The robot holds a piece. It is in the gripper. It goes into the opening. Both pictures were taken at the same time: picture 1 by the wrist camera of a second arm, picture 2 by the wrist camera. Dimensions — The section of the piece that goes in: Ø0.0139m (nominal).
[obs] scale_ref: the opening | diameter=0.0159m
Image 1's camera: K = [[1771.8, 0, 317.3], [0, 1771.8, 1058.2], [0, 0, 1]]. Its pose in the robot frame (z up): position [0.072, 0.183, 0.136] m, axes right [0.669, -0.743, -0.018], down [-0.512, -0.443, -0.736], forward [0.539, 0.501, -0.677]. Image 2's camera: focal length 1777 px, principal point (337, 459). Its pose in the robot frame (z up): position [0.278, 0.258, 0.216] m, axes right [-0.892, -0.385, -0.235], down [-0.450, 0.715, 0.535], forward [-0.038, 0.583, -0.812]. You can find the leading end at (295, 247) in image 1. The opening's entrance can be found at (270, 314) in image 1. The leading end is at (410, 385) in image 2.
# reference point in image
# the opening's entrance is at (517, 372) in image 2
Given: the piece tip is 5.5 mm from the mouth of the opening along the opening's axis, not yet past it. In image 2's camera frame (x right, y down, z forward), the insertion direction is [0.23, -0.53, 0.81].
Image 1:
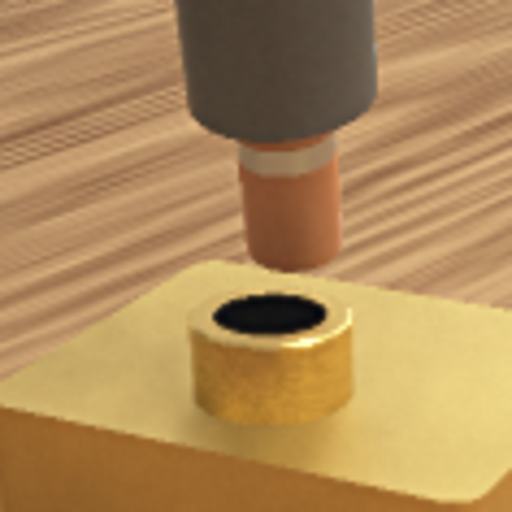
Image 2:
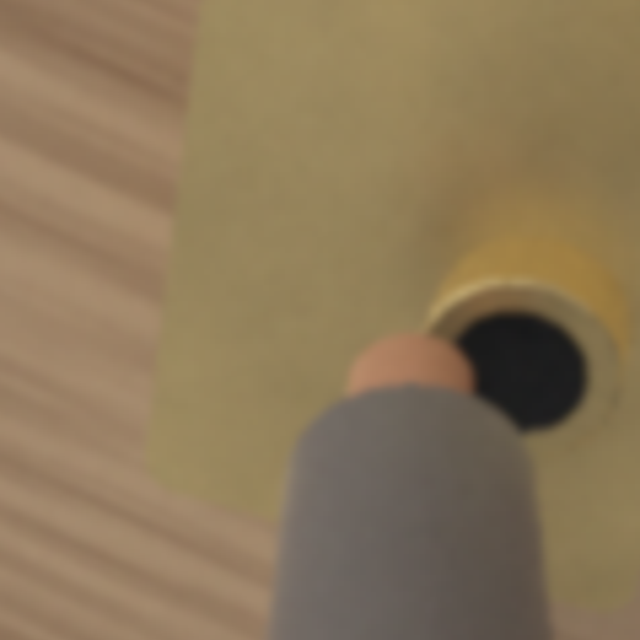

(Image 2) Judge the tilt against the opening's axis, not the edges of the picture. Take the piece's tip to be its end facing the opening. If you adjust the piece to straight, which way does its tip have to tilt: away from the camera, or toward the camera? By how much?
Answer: Toward the camera, 3 degrees

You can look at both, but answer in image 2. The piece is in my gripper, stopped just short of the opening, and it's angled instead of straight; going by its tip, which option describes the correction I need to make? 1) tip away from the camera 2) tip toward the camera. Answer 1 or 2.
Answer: 2

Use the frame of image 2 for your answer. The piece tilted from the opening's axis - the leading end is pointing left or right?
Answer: Left

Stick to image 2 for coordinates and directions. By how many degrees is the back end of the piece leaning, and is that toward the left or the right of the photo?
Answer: 11°, toward the right.
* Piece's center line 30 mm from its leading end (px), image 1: (276, 26)
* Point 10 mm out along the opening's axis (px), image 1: (267, 240)
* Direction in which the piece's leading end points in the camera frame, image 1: [0.07, 0.59, 0.80]
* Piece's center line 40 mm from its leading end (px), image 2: (409, 604)
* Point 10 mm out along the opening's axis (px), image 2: (503, 418)
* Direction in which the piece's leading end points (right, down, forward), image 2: [0.04, -0.54, 0.84]
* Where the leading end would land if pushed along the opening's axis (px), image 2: (420, 361)
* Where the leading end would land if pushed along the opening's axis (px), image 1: (296, 287)
